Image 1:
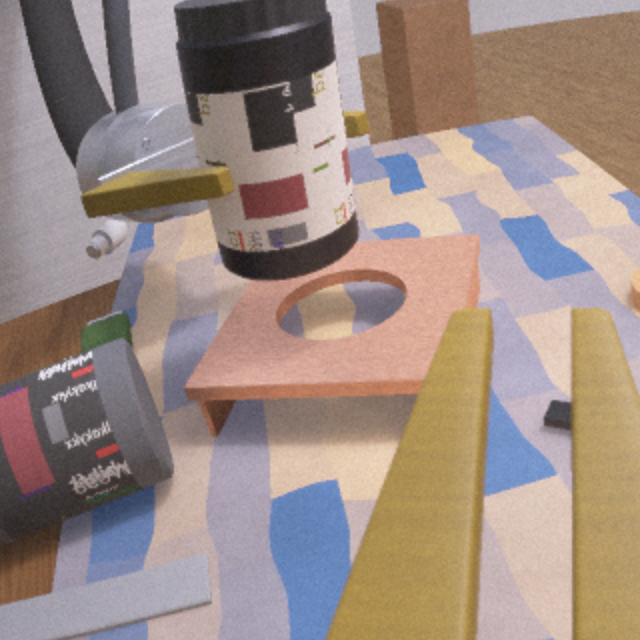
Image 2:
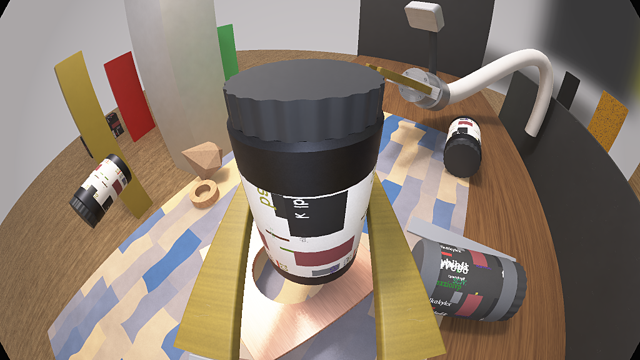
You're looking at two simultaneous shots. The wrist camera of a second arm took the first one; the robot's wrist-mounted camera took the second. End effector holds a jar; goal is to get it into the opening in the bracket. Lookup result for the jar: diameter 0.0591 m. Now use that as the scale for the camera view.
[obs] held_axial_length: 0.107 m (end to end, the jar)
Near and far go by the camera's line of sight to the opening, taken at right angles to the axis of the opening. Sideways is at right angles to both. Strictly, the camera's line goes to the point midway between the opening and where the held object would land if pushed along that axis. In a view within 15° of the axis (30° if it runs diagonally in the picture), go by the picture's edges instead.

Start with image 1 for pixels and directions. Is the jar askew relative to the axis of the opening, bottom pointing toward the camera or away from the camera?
Away
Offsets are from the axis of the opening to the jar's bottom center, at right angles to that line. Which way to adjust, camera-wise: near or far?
Far.
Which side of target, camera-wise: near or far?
Near.
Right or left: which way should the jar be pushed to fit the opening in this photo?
It should be pushed to the right.
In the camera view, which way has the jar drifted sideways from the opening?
To the left
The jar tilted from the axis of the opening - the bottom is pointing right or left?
Left
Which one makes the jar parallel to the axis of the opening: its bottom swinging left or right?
Right
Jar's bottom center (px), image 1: (290, 247)
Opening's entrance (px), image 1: (340, 301)
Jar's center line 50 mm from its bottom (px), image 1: (269, 134)
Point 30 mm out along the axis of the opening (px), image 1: (327, 242)
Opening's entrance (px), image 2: (289, 267)
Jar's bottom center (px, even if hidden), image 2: (312, 245)
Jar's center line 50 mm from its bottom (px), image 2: (308, 190)
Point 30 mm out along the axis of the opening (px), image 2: (284, 250)
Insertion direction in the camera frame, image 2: [0.00, 0.72, 0.69]
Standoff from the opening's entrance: 36.6 mm
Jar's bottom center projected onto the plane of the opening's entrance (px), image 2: (313, 267)
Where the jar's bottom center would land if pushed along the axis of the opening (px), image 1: (309, 321)
